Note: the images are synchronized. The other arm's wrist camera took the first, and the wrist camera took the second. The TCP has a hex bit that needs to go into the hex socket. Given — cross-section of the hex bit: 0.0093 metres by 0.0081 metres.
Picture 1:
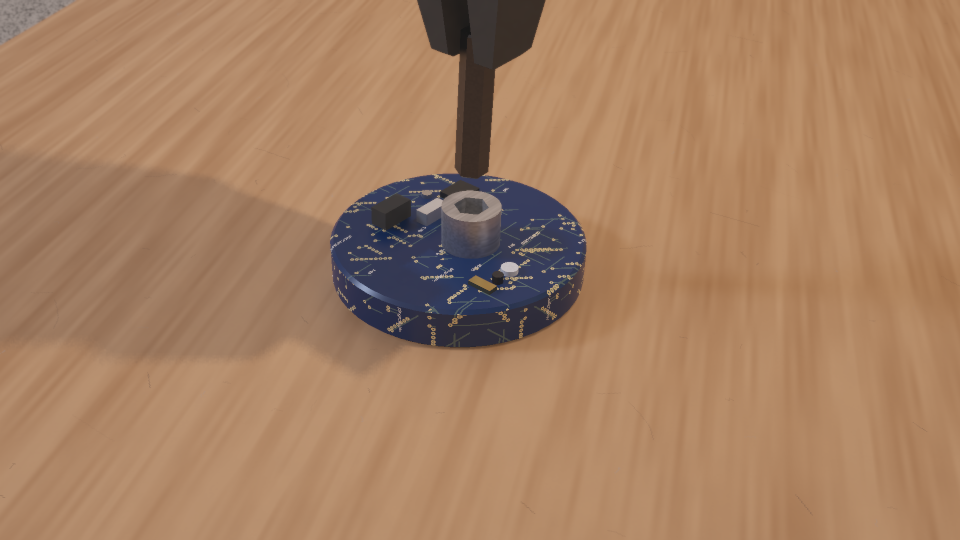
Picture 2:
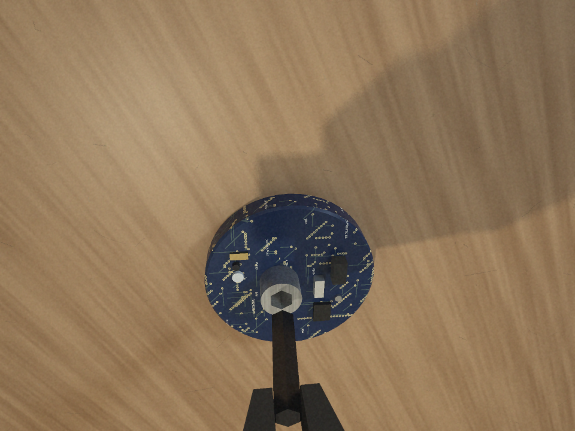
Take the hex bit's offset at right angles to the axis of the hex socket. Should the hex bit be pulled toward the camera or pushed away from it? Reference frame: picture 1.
pushed
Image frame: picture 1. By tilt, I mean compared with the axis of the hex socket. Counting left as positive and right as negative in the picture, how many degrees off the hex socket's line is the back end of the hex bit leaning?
-2°
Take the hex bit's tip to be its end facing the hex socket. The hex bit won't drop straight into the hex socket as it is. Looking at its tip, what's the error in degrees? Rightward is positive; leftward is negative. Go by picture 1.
-2°
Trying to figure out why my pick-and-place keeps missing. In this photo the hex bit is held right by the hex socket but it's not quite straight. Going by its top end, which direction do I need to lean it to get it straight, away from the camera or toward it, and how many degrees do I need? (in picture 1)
Away from the camera, 2°
